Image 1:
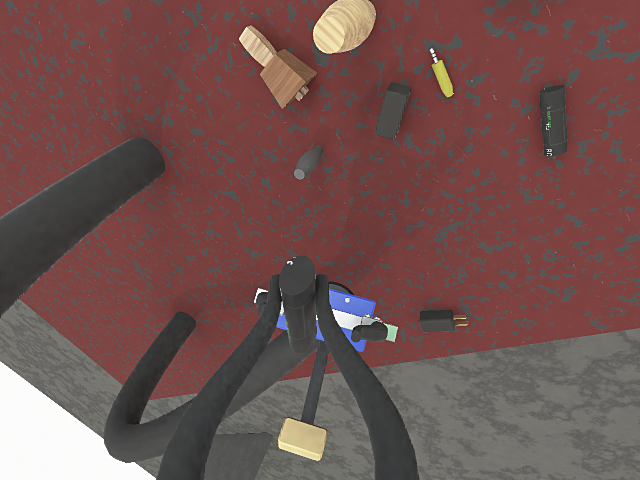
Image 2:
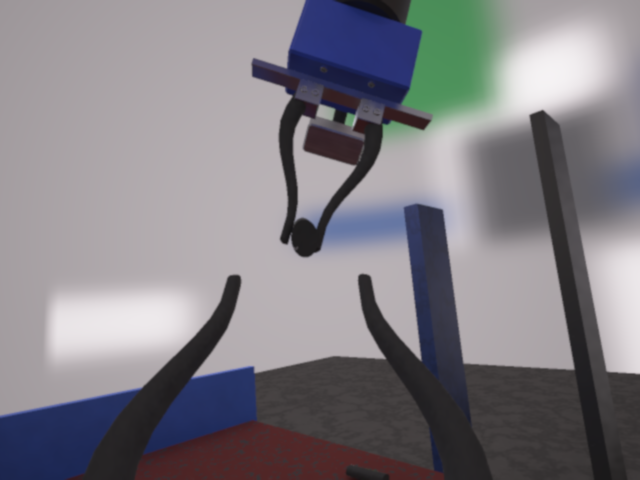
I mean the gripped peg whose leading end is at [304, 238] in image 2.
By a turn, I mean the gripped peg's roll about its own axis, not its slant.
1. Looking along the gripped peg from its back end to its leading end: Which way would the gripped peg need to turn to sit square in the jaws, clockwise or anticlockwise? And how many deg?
20° anticlockwise

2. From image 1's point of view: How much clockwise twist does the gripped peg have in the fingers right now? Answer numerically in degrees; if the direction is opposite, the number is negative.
20

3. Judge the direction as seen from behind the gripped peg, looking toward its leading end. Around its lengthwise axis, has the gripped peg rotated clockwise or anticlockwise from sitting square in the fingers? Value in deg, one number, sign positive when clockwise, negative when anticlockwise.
20
